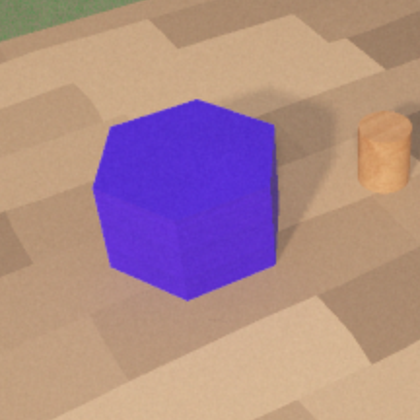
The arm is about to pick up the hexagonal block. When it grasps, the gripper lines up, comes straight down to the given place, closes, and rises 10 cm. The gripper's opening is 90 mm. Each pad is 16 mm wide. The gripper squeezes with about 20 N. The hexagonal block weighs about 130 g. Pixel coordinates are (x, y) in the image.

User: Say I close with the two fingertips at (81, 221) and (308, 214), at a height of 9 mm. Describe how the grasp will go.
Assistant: It's held firmly, and lifts cleanly.
